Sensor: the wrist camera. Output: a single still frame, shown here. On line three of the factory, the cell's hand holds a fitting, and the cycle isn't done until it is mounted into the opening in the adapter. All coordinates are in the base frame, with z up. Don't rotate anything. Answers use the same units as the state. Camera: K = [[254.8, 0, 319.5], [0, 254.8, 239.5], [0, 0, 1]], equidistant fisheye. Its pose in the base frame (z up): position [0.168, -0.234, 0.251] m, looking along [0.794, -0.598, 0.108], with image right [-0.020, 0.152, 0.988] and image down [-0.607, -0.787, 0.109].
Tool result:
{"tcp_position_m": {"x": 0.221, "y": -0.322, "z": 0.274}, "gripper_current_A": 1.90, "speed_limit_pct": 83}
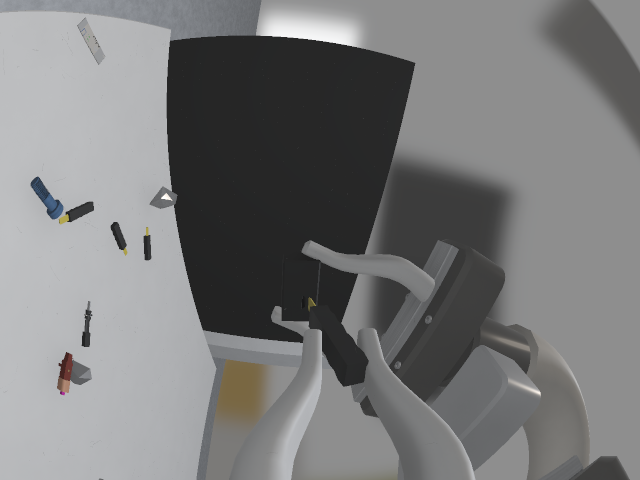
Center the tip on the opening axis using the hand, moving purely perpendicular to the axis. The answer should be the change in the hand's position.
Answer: {"x": -0.001, "y": -0.002, "z": -0.002}
